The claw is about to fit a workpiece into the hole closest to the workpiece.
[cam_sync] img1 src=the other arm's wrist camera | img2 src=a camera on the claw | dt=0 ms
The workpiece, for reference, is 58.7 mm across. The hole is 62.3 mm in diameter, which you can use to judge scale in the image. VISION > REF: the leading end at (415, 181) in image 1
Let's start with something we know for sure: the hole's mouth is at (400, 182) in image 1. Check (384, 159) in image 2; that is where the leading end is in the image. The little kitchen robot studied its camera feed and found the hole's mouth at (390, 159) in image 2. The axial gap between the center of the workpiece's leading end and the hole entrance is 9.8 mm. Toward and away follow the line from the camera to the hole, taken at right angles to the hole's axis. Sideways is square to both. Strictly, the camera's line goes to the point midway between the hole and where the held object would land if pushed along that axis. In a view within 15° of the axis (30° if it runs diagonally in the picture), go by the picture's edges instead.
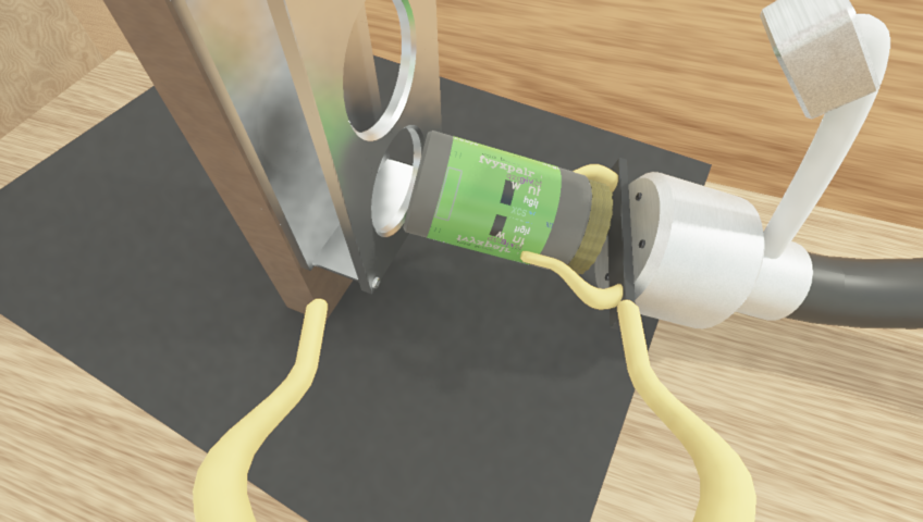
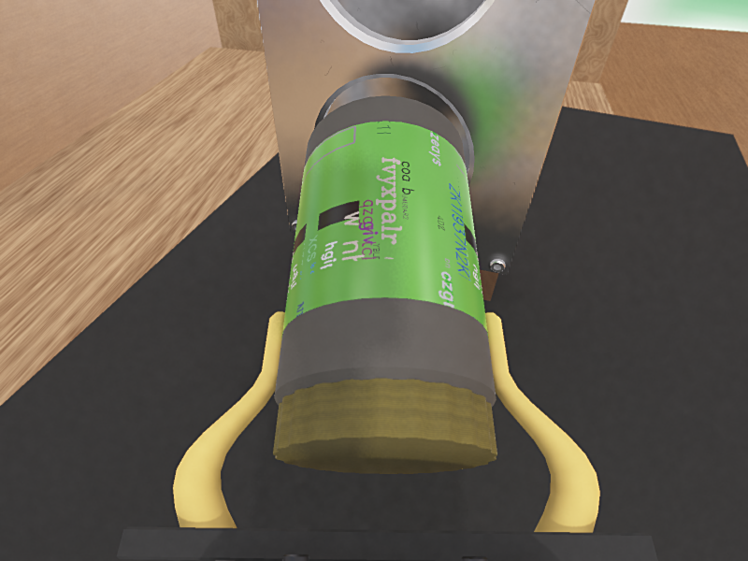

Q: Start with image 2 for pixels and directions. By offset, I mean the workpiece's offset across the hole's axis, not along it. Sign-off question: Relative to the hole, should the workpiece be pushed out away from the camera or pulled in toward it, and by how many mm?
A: Out away from the camera, 4.8 mm

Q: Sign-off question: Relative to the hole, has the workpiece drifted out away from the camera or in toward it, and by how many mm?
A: In toward the camera, 4.8 mm

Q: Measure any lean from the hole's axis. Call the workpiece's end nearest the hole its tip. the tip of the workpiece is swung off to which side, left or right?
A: left

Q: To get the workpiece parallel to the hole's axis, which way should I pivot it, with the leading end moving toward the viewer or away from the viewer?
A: away

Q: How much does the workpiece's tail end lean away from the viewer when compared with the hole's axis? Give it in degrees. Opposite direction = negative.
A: +8
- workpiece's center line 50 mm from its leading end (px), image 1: (499, 204)
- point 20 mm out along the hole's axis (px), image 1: (432, 192)
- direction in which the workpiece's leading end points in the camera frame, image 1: [-0.96, -0.25, -0.13]
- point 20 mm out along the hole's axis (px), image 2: (377, 185)
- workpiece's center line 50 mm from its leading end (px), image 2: (384, 272)
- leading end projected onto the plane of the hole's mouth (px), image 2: (391, 147)
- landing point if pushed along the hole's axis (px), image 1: (399, 176)
